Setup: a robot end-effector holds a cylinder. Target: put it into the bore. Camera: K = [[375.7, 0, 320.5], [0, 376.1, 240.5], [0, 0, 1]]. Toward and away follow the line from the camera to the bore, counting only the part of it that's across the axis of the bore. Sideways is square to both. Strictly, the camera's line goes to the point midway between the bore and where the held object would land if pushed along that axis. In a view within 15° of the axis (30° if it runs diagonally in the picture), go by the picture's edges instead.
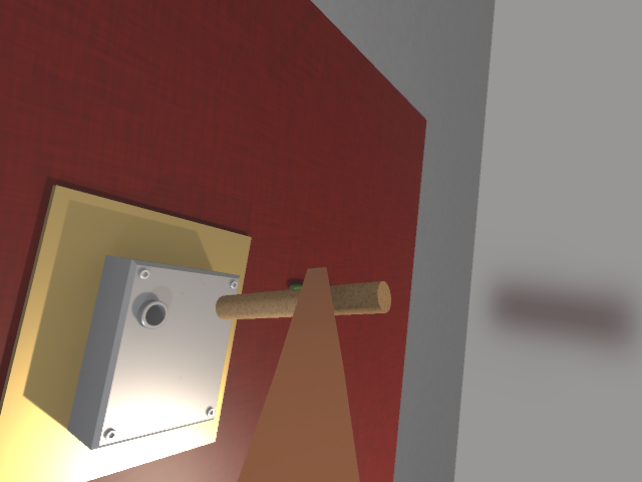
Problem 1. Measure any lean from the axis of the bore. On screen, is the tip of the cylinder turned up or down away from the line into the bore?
down
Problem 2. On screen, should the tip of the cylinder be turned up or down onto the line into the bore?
up
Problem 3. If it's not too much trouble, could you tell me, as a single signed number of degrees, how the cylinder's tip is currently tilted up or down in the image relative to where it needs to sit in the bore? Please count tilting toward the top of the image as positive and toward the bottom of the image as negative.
-12°
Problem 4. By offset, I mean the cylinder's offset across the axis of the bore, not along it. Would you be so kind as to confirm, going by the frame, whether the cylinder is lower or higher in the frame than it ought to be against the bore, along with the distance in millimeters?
Higher, 10 mm
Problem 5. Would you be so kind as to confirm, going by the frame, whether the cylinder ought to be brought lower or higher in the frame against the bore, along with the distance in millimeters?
Lower, 10 mm
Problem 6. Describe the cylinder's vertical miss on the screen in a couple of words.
Too far up
